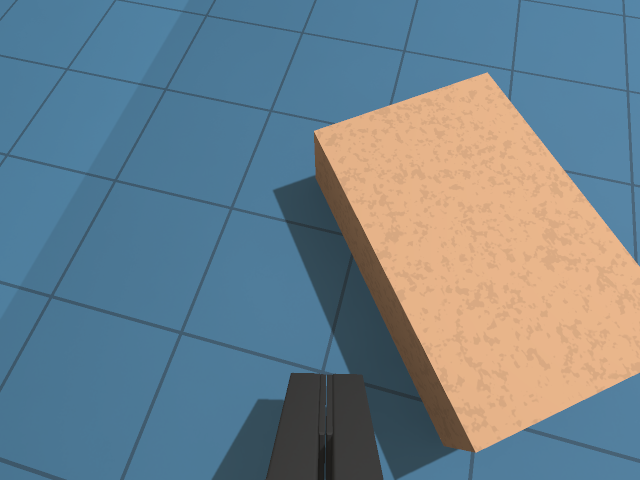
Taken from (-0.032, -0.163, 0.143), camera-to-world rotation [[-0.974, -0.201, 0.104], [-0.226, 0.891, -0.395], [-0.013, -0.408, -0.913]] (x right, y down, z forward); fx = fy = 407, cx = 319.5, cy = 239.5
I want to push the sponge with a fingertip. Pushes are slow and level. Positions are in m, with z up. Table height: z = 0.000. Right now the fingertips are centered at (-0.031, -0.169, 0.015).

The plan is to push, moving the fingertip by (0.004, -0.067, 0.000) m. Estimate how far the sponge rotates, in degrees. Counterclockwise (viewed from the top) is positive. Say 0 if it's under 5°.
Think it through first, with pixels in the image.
The push goes from (326, 398) to (355, 199).
In the image, it goes mostly up.
The center of mass is at (467, 243).
The push's line passes left of the center of mass.
Pushing up, left of the center of mass, turns it clockwise.
Answer: -14
